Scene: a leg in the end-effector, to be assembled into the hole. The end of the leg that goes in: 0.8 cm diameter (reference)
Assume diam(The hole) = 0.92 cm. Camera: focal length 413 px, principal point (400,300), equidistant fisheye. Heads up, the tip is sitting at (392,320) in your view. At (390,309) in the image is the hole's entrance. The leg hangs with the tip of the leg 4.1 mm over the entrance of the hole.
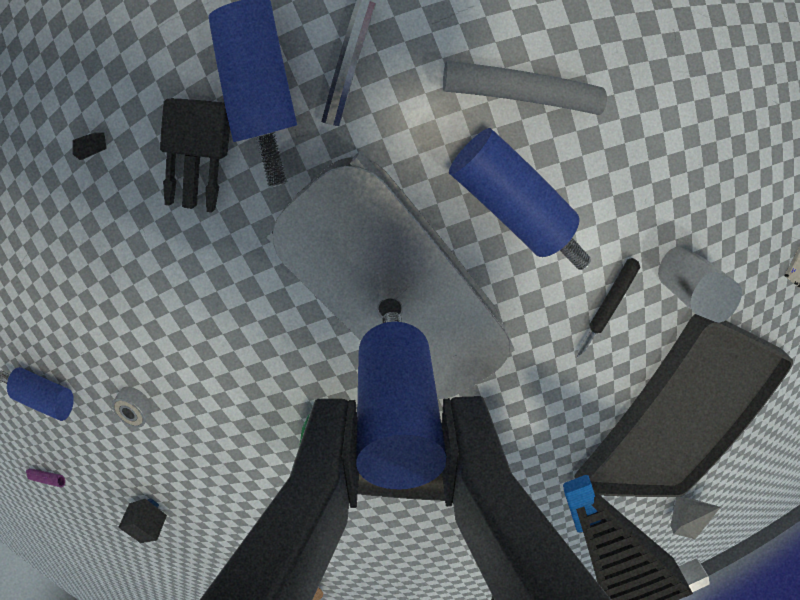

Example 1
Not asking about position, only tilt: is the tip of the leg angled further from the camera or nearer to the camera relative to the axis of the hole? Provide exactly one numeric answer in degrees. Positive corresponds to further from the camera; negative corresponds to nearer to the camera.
-1

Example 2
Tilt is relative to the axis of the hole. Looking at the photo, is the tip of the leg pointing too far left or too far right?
It's pointing too far left.

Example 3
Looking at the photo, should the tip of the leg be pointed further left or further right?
It should be pointed further right.

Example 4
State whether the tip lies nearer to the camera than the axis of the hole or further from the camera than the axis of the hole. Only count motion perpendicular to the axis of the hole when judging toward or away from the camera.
further
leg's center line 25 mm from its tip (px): (394,359)
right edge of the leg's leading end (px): (401,320)
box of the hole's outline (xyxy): [378, 299, 401, 319]
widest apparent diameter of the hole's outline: 23 px
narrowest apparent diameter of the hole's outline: 20 px
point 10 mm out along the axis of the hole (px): (389,323)
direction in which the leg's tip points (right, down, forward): [-0.05, -0.49, 0.87]
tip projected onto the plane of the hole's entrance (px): (392,314)
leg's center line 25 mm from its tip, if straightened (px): (391,358)
